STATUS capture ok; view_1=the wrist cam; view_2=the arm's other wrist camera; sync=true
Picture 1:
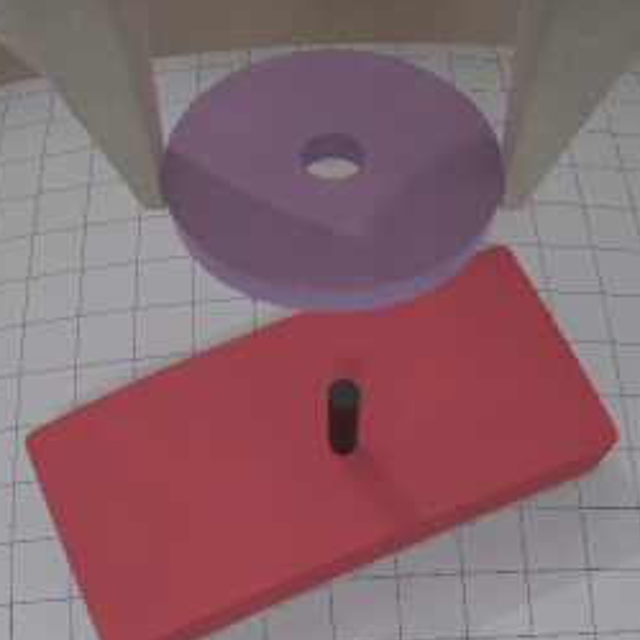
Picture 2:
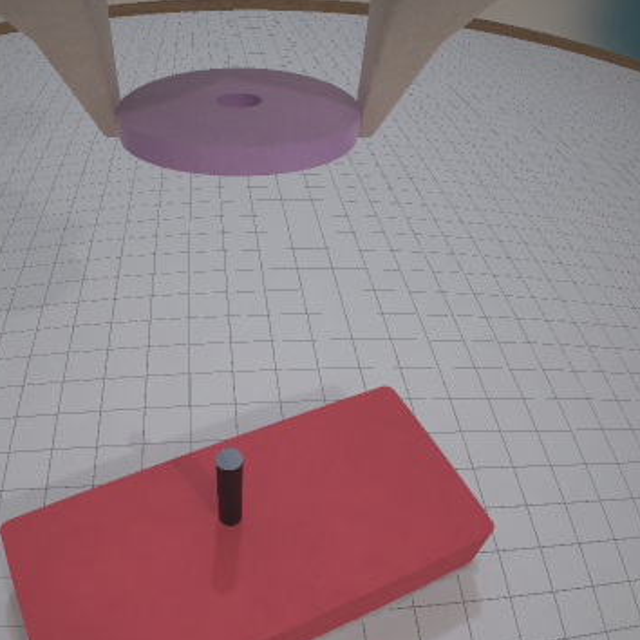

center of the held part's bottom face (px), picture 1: (332, 180)
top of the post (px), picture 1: (344, 393)
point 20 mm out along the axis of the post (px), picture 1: (345, 352)
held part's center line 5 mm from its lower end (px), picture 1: (332, 156)
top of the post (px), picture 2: (229, 459)
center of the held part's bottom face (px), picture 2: (238, 126)
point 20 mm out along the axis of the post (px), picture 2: (228, 410)
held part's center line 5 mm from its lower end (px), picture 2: (238, 101)
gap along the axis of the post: 88 mm
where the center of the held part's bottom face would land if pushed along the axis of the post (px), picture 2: (238, 430)
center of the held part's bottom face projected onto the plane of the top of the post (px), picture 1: (332, 433)

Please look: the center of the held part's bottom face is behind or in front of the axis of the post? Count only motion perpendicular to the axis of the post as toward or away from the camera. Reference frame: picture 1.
in front

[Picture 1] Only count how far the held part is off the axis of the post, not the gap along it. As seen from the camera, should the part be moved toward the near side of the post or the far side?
far

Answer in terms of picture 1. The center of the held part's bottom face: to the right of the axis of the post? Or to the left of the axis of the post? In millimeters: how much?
left, 2 mm

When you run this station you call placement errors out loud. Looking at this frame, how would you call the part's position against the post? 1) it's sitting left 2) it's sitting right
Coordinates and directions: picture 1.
1
